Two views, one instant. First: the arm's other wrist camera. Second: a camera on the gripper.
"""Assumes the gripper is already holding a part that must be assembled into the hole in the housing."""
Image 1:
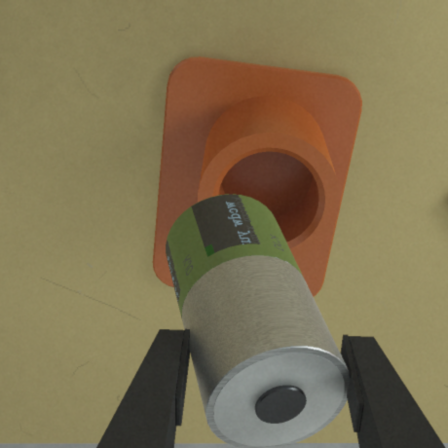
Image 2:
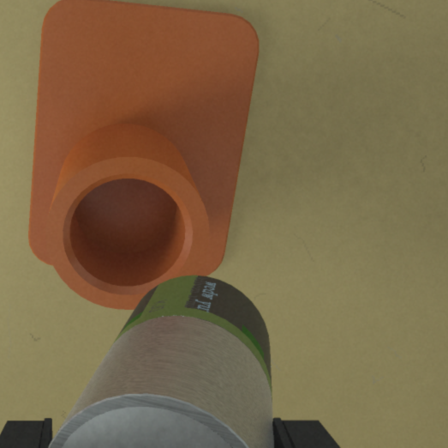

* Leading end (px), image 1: (222, 243)
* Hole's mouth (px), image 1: (268, 202)
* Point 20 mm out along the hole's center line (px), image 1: (270, 225)
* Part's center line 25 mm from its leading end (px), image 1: (242, 298)
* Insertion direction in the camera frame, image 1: [0.03, -0.49, 0.87]
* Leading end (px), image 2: (197, 343)
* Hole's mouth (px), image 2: (127, 236)
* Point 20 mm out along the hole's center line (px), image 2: (129, 263)
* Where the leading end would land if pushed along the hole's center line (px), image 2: (175, 257)
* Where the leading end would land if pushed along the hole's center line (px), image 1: (226, 182)

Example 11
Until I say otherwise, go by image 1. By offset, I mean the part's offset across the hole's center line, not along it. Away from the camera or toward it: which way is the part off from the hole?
toward

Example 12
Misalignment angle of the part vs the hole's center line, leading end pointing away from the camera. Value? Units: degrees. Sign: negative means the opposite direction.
-10

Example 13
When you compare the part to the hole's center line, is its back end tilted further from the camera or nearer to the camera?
Further

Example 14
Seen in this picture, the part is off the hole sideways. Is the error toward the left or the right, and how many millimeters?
Toward the left, 14.6 mm

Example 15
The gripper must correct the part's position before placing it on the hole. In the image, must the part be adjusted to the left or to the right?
To the right

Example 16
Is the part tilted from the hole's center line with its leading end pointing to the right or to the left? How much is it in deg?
13° left

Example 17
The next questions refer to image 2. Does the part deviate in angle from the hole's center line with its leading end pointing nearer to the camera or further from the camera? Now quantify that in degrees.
12° further

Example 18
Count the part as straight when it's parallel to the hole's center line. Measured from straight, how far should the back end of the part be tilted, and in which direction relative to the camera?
12°, away from the camera
